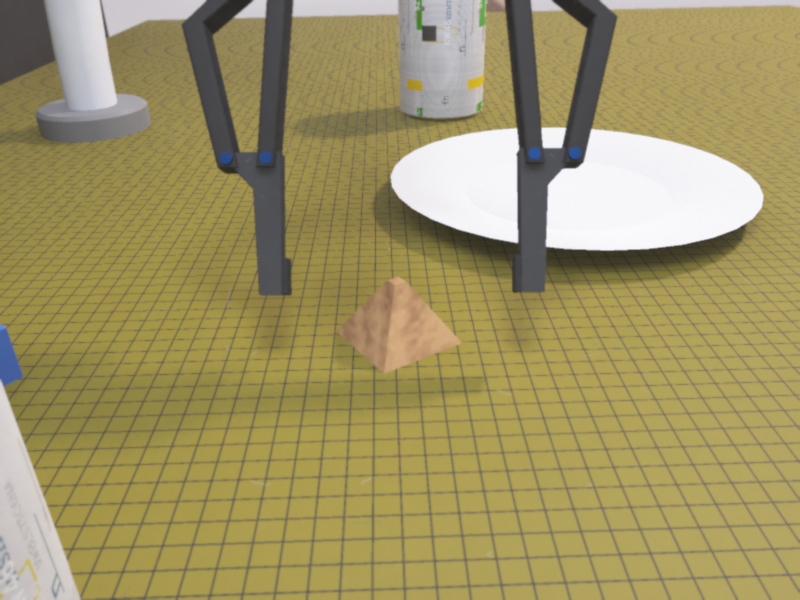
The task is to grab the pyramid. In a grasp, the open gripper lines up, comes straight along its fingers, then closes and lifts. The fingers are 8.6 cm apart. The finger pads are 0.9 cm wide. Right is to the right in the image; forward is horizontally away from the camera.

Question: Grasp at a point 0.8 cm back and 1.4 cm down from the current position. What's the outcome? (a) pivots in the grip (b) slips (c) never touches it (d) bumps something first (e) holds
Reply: c
